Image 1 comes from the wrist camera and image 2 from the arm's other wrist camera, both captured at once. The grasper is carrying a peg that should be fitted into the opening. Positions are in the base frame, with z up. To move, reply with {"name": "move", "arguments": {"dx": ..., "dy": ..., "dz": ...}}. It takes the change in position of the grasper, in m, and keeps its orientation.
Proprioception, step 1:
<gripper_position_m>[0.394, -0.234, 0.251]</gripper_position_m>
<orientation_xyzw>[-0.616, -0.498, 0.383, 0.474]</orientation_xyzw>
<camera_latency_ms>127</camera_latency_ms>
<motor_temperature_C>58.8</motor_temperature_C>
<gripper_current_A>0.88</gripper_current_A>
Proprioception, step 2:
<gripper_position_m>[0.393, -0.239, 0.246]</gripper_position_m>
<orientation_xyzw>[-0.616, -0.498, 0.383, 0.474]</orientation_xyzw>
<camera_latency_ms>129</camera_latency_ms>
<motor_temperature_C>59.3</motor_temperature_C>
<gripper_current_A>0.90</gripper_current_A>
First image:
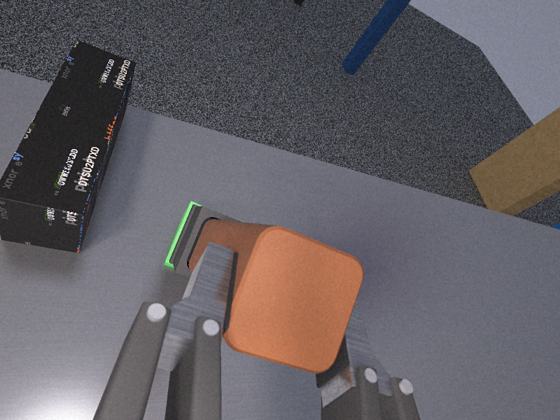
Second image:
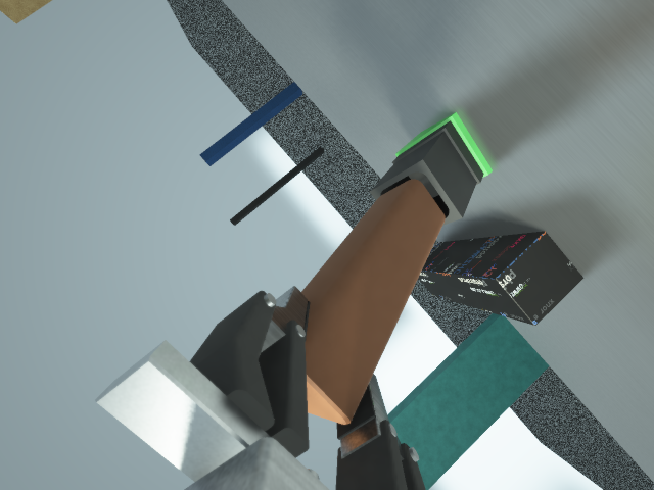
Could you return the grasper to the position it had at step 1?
{"name": "move", "arguments": {"dx": 0.001, "dy": 0.005, "dz": 0.005}}
